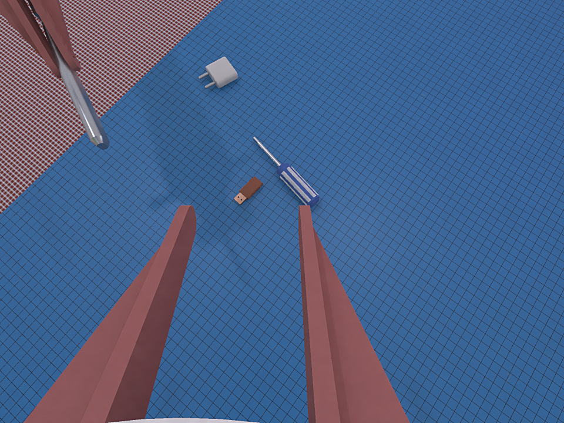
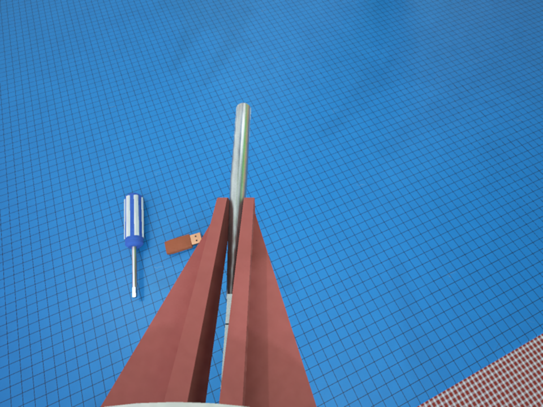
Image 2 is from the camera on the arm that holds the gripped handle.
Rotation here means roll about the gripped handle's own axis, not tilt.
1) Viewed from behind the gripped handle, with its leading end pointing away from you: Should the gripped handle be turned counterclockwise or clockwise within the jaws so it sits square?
Counterclockwise
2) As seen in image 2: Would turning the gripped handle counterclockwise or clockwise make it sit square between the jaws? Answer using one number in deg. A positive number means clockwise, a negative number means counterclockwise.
-5.4
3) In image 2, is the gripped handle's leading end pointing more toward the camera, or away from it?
Away
